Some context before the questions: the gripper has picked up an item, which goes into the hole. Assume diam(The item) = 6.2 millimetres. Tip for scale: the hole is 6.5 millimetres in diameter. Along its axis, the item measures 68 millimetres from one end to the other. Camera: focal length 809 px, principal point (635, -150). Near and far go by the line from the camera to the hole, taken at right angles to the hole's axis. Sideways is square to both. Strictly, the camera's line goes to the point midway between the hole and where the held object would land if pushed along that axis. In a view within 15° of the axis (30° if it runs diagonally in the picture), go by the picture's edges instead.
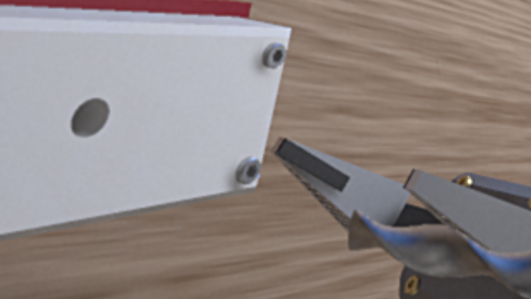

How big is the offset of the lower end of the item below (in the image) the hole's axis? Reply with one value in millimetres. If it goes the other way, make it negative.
4
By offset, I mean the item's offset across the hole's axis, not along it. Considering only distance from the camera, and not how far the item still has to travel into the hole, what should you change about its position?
Move it farther from the camera
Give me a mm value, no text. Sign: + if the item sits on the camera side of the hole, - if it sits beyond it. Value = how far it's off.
1
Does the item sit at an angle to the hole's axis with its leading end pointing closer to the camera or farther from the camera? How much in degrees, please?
closer, 13°
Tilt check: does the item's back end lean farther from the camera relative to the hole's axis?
yes
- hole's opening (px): (90, 117)
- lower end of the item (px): (353, 229)
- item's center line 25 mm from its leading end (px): (528, 272)
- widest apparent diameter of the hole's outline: 46 px
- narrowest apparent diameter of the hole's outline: 32 px
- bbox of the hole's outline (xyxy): [70, 98, 109, 137]
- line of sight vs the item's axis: 68°
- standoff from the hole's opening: 59 mm
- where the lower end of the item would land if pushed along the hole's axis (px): (69, 140)
